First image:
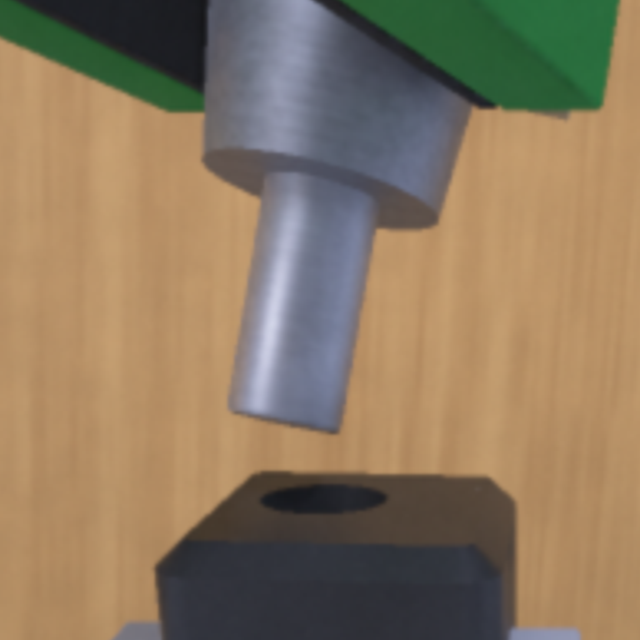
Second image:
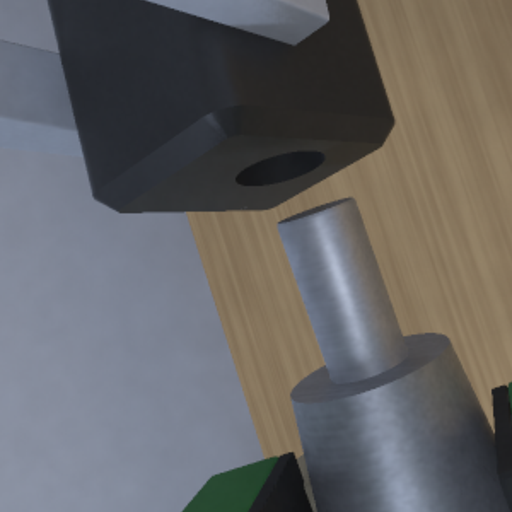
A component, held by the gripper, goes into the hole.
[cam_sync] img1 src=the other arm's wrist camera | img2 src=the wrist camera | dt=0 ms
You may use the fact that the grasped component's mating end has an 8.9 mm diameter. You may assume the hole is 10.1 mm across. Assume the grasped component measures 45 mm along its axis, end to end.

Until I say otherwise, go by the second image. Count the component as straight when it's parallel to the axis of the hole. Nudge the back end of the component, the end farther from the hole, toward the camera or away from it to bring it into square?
Toward the camera

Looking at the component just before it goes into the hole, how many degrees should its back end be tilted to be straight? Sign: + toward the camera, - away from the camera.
+18°

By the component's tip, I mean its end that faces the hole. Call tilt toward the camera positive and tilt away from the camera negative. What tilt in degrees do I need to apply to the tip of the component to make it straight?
-18°

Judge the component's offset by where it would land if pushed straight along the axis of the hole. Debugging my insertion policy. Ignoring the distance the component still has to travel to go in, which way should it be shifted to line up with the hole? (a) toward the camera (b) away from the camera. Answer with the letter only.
b

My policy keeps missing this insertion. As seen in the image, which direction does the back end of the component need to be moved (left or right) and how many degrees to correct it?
Left, 3 degrees

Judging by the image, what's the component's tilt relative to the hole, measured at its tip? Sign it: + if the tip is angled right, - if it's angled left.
-3°

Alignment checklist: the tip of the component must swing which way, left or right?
right

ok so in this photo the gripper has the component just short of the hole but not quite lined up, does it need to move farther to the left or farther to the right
farther to the left
